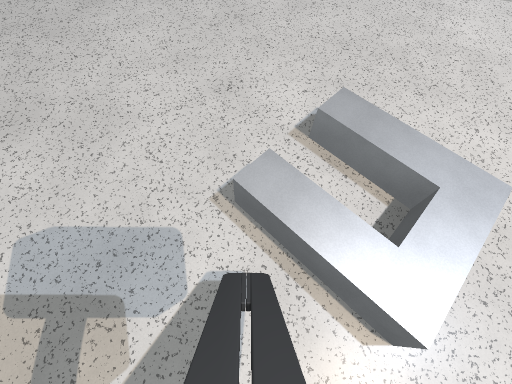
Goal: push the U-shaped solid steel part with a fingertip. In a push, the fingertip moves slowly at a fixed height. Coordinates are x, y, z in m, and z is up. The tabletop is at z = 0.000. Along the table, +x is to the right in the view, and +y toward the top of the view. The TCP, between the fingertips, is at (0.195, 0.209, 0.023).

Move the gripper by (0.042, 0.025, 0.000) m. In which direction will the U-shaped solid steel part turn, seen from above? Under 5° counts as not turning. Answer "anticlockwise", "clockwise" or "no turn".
no turn

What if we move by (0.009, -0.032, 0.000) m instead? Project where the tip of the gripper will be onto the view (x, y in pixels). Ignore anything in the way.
(267, 363)

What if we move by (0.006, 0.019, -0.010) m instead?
(258, 240)

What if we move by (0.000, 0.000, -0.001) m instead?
(246, 276)

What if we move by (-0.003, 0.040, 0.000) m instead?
(241, 195)
